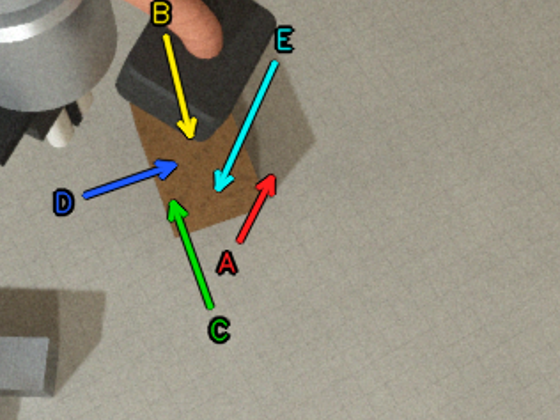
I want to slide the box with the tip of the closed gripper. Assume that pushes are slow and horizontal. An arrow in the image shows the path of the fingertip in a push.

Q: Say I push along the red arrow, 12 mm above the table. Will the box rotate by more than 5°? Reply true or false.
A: true
